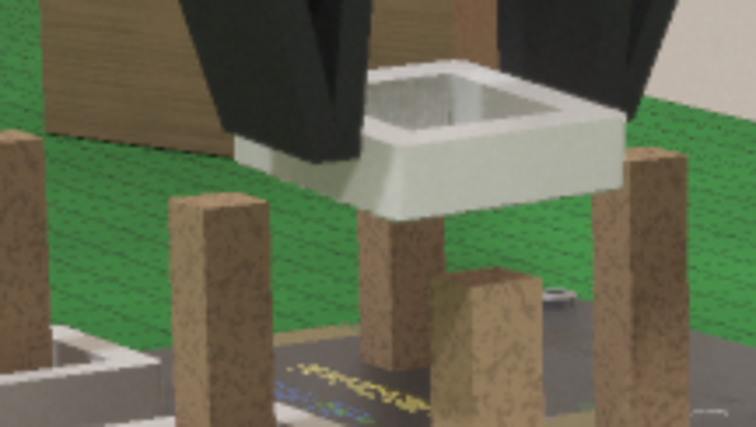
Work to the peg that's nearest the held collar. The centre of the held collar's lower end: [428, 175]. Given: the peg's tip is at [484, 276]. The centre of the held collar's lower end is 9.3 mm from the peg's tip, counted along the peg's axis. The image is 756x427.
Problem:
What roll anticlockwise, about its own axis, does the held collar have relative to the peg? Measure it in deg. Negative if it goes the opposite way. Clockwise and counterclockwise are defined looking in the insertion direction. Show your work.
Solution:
Across its leading end, its midline runs from [310, 192] to [540, 159]
Matched to the peg, that would run from [302, 189] to [548, 162]
So it's rolled about 5° anticlockwise
Answer: 5
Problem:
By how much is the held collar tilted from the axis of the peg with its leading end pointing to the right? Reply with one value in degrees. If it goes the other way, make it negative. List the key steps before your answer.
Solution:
Leading end at [428, 175]
10 mm back along its center line: [431, 65]
If it were straight, that would be at [425, 63]
The difference has a component of 5.7 px to the right
At about 11.42 px/mm, that's 5.7 / 11.42 = 0.5 mm
Its back end leans asin(0.5 / 10) = 3° that way, so its leading end points to the left
Answer: -3
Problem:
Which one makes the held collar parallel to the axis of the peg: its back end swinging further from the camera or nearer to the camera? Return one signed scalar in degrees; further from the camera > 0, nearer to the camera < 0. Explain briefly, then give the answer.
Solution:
If it were straight, the held collar would be seen about 81° from end-on
It's seen about 76° from end-on
Its back end leans 81 - 76 = 5° nearer to the camera, so its leading end points further from the camera
Answer: 5
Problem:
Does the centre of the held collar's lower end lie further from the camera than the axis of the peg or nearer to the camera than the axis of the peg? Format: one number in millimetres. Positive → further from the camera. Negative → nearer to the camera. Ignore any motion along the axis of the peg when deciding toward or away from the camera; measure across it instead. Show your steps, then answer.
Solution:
Leading end at [428, 175], peg at [484, 276]
Gap along the axis ≈ 9.3 mm
Pushed straight on, it lands at [430, 278]
Its miss has a component of 0.5 px nearer to the camera
Scale that way ≈ 2.09 px/mm
Offset = 0.5 / 2.09 = 0.2 mm
Answer: -0.2
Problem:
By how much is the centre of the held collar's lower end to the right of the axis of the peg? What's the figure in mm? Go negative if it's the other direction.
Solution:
-4.9
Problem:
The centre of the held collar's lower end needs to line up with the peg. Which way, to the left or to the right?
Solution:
right
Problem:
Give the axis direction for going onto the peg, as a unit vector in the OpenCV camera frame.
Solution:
[0.00, 0.98, 0.22]
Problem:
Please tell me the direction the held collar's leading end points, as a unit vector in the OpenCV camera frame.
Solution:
[-0.06, 0.96, 0.29]
